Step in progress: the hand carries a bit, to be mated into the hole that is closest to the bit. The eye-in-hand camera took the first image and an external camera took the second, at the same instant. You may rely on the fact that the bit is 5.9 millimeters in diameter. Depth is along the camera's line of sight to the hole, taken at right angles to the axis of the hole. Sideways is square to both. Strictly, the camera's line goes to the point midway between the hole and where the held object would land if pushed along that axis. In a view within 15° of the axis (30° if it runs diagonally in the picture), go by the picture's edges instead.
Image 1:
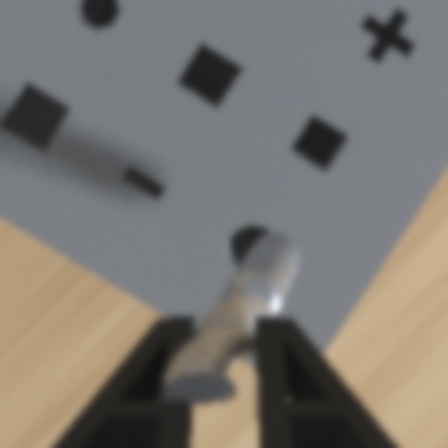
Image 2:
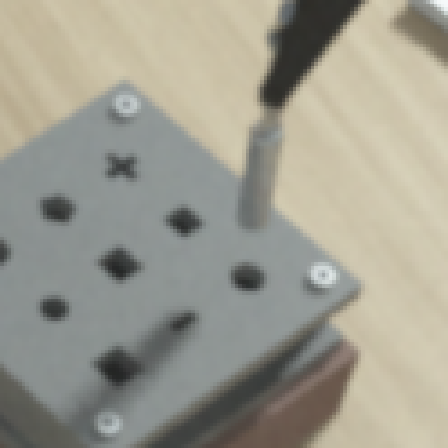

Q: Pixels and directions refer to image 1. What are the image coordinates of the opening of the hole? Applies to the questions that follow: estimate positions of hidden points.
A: (252, 248)

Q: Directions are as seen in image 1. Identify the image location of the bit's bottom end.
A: (276, 255)

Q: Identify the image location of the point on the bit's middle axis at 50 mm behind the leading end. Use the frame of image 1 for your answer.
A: (220, 351)

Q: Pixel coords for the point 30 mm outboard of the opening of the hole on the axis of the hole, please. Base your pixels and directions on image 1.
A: (251, 315)

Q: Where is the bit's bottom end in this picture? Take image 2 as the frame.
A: (252, 220)

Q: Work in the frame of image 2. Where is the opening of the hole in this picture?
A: (247, 277)

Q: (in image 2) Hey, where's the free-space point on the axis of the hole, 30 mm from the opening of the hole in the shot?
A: (281, 173)

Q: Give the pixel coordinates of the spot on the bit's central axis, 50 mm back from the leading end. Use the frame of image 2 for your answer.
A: (279, 56)

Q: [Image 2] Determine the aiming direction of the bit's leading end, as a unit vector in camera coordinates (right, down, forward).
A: [0.12, 0.52, 0.85]

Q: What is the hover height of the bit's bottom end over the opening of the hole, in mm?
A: 12.3 mm

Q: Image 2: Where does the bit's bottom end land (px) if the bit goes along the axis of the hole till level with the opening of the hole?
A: (239, 261)

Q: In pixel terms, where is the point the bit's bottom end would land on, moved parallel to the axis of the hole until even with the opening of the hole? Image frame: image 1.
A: (275, 232)

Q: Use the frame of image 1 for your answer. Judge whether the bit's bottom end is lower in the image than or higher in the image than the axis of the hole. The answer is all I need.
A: higher

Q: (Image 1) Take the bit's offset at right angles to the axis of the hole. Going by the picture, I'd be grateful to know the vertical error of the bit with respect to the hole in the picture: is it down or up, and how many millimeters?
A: Up, 2.3 mm

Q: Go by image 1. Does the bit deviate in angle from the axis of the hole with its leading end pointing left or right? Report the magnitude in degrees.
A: right, 7°

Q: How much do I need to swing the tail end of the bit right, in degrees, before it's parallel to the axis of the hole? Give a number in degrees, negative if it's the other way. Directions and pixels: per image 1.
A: 7

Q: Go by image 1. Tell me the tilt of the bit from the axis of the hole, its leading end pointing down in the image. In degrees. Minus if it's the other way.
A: 5

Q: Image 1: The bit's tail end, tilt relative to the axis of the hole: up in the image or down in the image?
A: up
